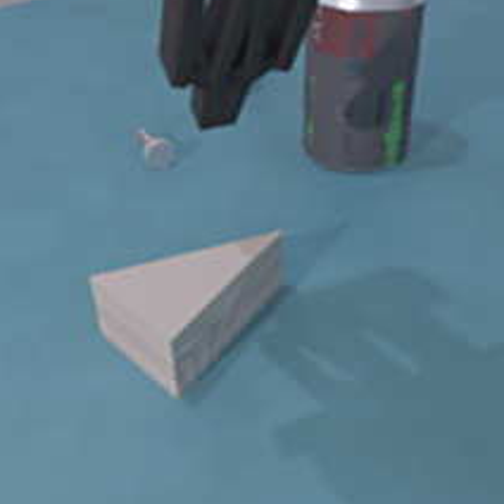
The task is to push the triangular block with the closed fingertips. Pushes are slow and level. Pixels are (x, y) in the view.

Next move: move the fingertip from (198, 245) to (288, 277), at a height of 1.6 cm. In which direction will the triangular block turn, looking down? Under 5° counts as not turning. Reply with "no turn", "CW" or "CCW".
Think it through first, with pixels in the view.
In the view, it goes mostly right.
The center of mass is at (187, 308).
The push's line passes above the center of mass.
Pushing right, above the center of mass, turns it clockwise.
Answer: CW
